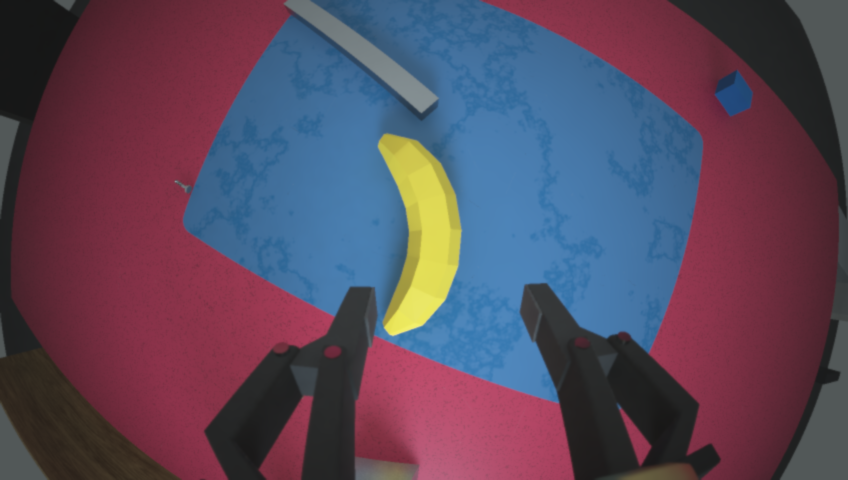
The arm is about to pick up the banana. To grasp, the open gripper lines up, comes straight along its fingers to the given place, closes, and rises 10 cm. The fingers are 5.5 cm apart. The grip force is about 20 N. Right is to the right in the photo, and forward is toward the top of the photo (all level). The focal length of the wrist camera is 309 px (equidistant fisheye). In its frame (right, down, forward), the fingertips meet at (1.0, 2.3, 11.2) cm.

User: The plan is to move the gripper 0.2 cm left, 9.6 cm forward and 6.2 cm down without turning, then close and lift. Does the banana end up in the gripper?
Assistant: No

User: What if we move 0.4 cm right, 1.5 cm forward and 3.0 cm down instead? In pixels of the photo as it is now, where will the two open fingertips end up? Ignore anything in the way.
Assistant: (394, 258) and (510, 256)

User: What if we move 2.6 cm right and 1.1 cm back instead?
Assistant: (445, 331) and (578, 322)

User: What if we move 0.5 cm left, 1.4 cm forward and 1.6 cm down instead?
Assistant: (369, 262) and (498, 261)

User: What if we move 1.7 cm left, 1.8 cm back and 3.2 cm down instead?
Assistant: (353, 325) and (466, 325)
